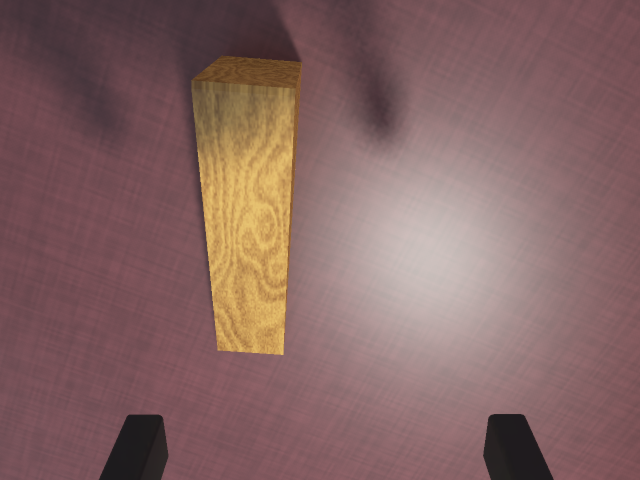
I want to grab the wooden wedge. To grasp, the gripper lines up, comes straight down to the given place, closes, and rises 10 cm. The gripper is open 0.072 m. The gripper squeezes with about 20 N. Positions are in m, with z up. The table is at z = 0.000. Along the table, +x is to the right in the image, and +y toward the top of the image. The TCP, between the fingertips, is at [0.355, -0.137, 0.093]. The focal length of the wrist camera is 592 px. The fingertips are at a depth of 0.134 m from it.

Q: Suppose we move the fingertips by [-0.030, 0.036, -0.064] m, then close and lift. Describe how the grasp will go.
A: It's held firmly, and lifts cleanly.
